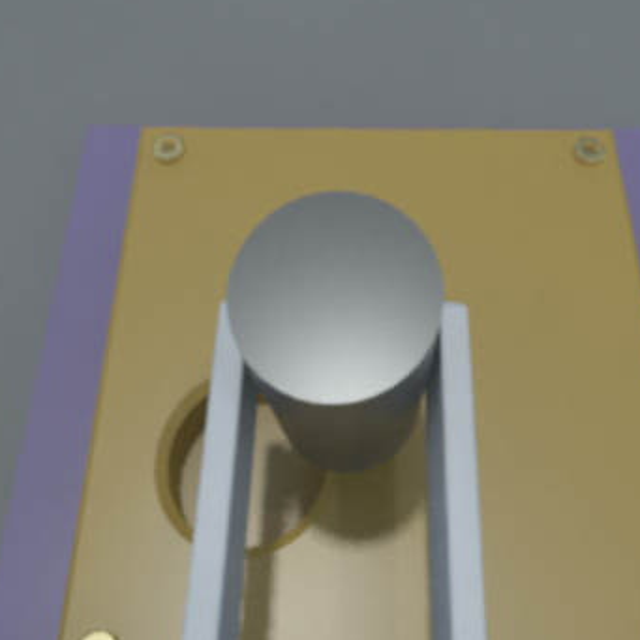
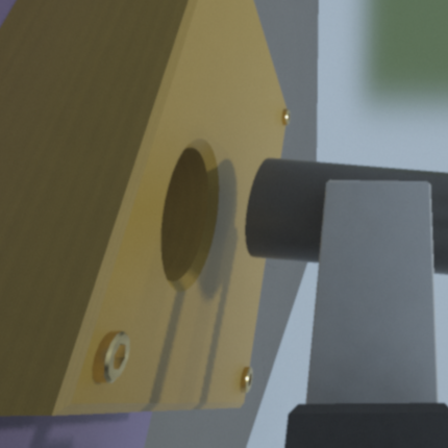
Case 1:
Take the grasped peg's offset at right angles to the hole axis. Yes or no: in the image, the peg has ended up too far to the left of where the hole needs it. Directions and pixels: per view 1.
No

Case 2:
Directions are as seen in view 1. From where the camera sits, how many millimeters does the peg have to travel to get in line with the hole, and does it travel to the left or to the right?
13.4 mm, to the left

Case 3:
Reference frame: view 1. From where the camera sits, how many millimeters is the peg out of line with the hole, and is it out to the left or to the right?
13.4 mm, to the right

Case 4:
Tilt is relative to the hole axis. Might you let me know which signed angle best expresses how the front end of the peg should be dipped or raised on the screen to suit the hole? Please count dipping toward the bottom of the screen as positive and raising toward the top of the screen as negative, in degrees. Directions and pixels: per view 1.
+5°

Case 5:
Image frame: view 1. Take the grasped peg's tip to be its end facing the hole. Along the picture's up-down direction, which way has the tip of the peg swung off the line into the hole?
Upward

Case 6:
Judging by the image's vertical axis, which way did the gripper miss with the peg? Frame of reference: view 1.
Up

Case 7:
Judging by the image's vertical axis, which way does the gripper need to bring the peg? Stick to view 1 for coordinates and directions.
Down

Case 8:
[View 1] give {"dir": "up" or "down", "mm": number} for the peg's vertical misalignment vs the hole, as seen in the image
{"dir": "up", "mm": 6.1}

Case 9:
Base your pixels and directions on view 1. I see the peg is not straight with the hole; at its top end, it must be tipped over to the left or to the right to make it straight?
It must be tipped to the right.

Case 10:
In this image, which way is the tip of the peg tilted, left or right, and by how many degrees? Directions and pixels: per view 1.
Right, 2 degrees

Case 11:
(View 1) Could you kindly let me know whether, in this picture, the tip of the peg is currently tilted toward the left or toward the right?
The tip is tilted toward the right.
